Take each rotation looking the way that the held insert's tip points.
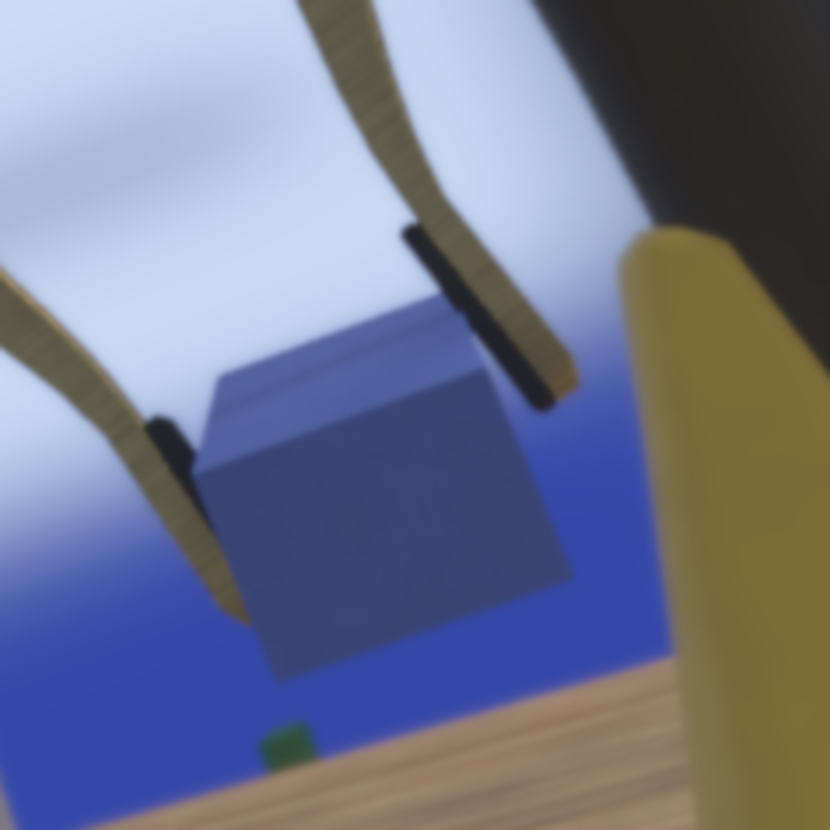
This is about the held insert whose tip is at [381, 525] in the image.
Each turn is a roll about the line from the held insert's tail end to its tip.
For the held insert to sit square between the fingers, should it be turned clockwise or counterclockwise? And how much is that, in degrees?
clockwise, 16 degrees
